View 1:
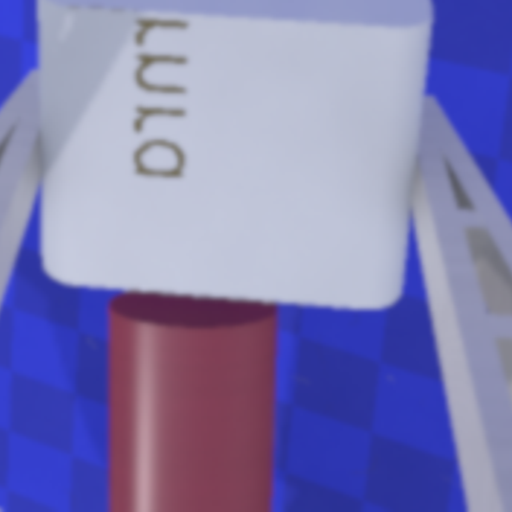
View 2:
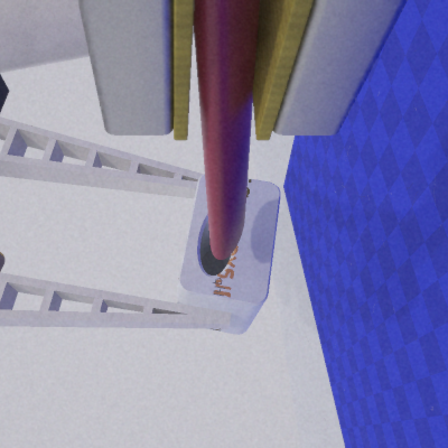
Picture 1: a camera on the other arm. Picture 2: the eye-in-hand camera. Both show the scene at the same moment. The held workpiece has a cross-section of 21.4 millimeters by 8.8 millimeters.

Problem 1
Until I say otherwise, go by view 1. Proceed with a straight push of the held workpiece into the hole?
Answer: No. Tilt the held workpiece's tail end 7° away from the camera, pivoting on its tip. Twist it 4° counterclockwise, as seen from its tail end. Move the held workpiece 0.6 mm right and 1.8 mm towards the camera. Then guide it straight in.

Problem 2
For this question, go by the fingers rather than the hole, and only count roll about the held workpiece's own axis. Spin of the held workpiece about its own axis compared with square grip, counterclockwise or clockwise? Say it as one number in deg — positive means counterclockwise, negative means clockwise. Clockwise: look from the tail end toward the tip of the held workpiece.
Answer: -15

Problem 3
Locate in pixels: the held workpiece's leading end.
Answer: (193, 305)

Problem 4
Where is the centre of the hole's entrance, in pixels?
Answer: (200, 241)

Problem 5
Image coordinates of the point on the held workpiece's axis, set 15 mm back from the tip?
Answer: (192, 408)

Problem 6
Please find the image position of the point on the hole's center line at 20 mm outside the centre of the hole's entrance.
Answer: (195, 370)

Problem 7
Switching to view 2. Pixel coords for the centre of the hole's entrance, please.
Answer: (217, 239)

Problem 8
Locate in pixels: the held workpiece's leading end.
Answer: (227, 225)

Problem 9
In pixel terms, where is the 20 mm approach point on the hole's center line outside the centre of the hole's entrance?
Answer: (224, 207)

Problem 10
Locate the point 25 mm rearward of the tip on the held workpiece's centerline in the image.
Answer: (227, 171)

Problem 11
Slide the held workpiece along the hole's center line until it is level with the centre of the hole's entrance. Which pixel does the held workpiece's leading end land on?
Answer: (223, 242)

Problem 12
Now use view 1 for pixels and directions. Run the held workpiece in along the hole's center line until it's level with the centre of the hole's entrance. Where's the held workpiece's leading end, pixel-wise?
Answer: (195, 230)

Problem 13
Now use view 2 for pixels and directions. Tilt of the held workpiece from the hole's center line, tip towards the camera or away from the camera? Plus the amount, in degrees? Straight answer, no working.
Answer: 1° towards
